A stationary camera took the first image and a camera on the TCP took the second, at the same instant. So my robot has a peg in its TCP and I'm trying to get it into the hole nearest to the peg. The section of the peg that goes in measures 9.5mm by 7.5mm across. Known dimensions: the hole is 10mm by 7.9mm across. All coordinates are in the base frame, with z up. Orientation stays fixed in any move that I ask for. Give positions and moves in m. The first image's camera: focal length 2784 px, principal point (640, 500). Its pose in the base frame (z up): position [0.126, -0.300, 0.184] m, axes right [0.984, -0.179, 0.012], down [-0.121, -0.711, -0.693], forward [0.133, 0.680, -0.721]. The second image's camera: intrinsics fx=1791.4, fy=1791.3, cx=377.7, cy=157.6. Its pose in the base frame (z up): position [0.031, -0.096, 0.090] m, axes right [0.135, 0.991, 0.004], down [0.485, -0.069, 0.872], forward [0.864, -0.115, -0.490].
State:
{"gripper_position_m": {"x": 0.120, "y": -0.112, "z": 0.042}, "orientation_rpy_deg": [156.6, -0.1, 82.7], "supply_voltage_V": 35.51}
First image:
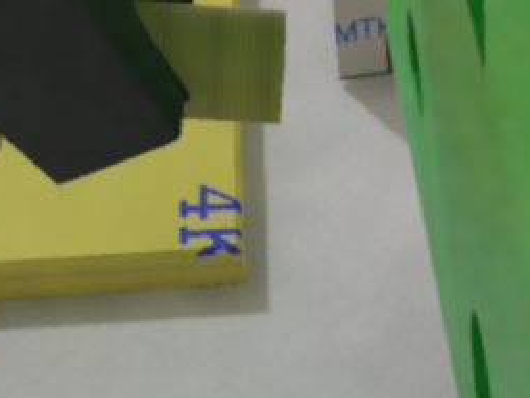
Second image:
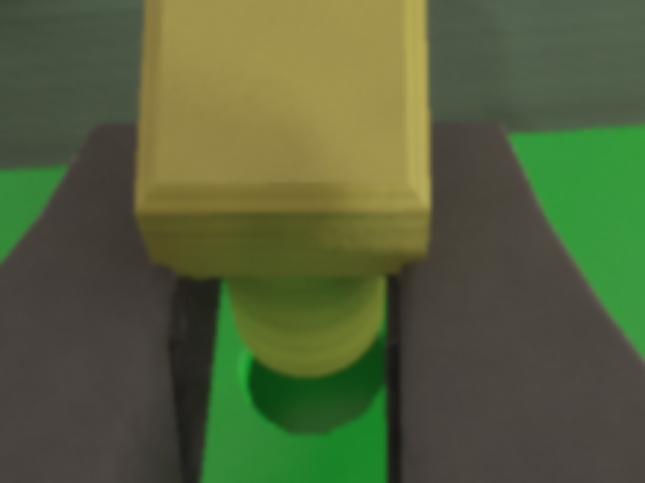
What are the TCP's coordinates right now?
{"x": 0.120, "y": -0.112, "z": 0.042}
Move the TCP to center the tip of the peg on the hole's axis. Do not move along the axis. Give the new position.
{"x": 0.120, "y": -0.113, "z": 0.042}
